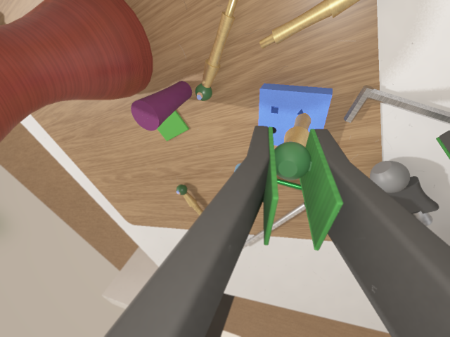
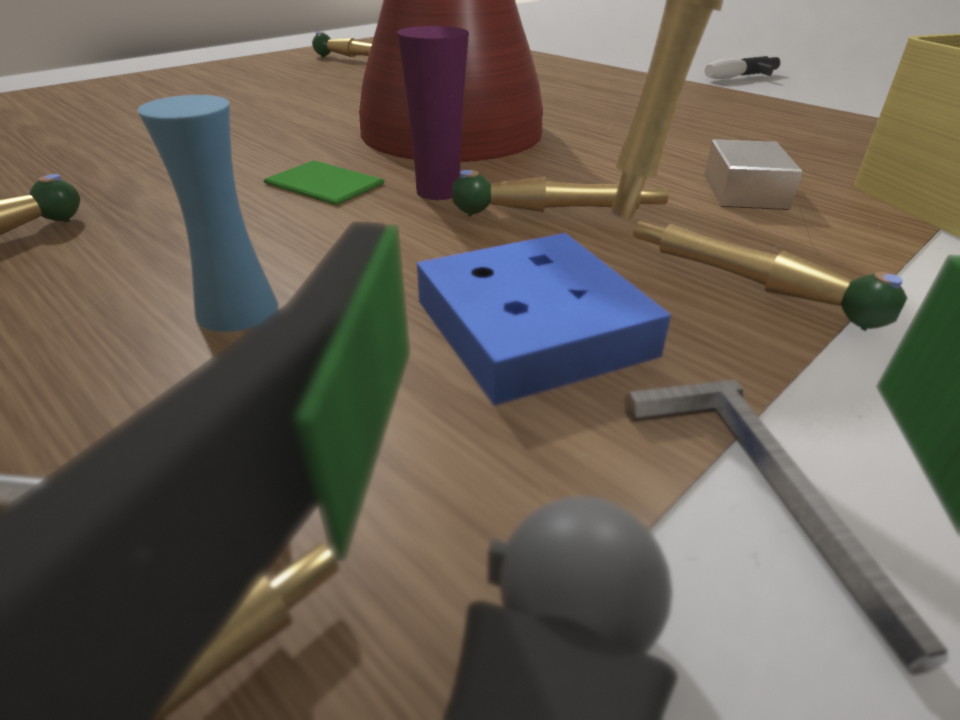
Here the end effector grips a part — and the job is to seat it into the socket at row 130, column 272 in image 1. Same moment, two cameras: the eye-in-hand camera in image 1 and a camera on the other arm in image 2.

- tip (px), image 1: [304, 117]
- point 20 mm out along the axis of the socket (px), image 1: [266, 144]
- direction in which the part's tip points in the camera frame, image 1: [0.37, -0.44, 0.82]
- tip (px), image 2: [621, 214]
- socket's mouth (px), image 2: [482, 272]
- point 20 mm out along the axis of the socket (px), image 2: [483, 191]
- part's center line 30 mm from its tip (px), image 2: [672, 56]
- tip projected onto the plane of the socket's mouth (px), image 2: [609, 294]
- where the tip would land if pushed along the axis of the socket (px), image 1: [307, 104]
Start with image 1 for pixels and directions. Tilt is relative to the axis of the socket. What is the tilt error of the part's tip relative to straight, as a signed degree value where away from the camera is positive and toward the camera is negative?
+11.3°
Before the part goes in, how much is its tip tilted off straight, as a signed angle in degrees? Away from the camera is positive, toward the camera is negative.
+11.3°
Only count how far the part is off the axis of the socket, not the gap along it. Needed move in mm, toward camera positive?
-25.8 mm
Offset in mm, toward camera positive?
25.8 mm
